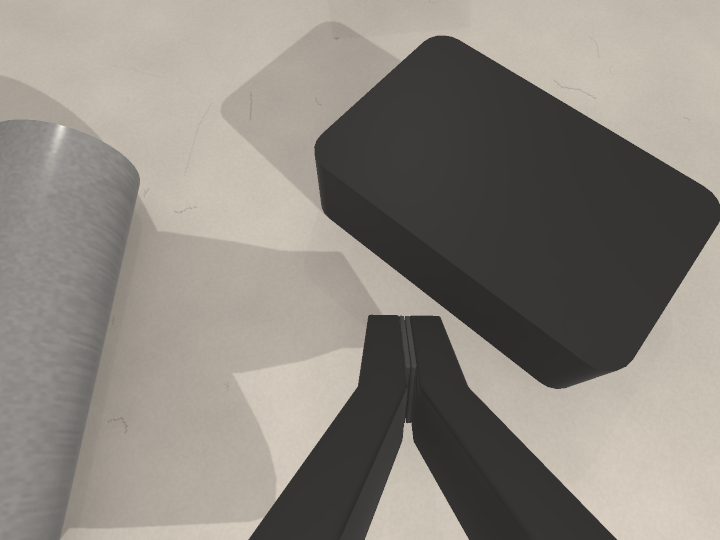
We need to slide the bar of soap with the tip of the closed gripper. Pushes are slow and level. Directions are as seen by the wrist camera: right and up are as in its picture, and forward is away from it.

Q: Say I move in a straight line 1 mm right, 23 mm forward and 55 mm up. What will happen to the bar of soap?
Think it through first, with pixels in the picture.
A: The push goes from (402, 343) to (399, 125).
In the picture, it goes mostly up.
The center of mass is at (497, 203).
The push's line passes left of the center of mass.
Pushing up, left of the center of mass, turns it clockwise.
Answer: It slides, and turns clockwise by about 35° (seen from above).
